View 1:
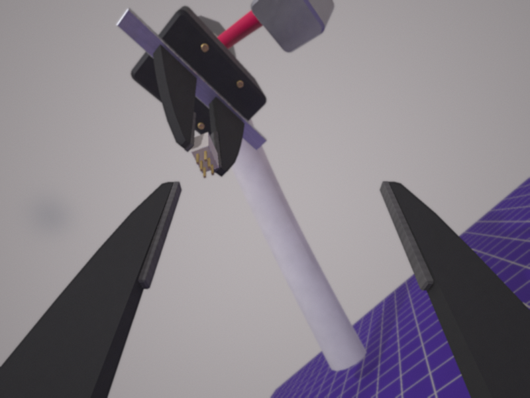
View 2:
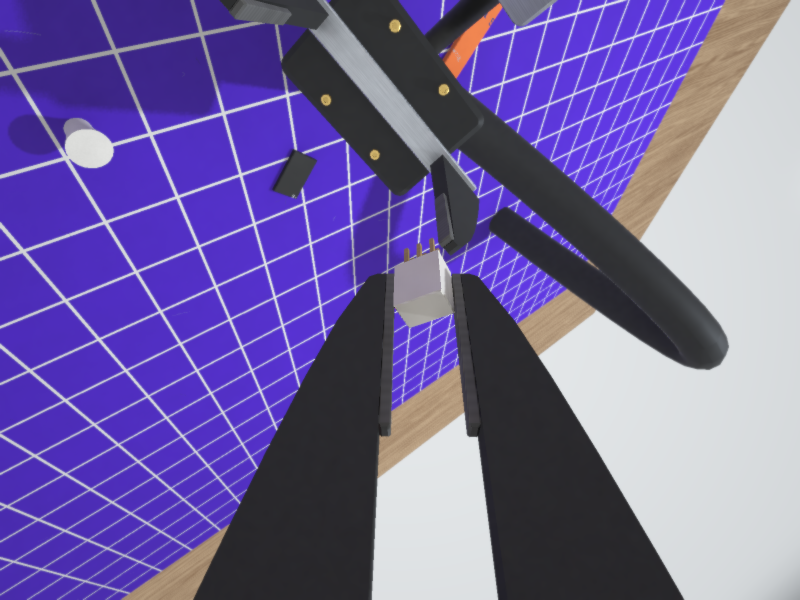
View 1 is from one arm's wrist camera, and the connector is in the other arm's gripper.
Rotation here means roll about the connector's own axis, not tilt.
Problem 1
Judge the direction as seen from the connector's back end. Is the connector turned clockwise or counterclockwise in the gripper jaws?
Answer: counterclockwise
